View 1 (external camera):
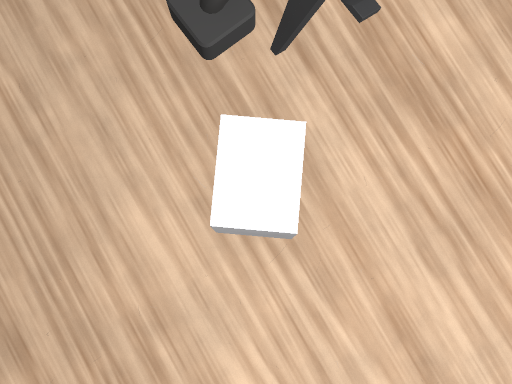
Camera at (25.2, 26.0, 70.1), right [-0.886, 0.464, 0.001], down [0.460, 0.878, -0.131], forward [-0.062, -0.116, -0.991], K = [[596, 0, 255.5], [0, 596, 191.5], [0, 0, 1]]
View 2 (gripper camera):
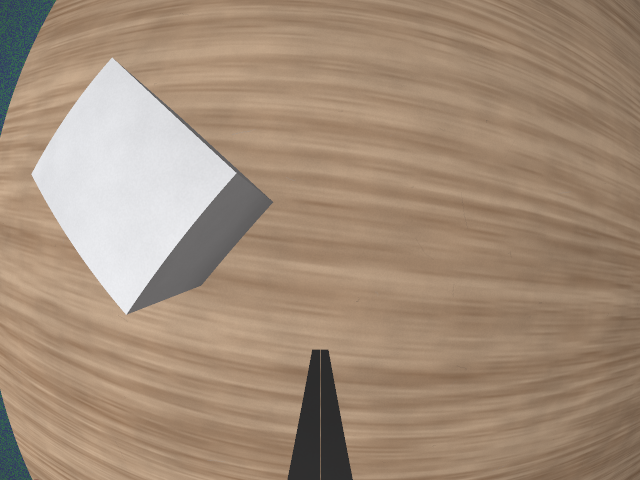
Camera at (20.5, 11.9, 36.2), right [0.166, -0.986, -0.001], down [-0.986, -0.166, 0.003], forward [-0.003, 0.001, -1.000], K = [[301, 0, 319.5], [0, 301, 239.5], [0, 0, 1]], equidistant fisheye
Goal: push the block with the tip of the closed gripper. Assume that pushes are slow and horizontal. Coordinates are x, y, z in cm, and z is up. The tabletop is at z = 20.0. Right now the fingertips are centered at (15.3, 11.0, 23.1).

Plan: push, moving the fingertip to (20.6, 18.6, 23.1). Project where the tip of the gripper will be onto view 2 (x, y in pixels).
(178, 214)

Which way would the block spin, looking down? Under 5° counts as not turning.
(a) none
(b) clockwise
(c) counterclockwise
a

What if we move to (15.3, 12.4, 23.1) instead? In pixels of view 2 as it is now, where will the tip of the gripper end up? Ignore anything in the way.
(290, 351)

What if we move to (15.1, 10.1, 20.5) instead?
(335, 344)

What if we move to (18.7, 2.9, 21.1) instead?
(473, 297)

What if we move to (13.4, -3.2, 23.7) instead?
(549, 400)

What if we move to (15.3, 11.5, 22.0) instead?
(309, 346)

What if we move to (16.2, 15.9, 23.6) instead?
(215, 320)
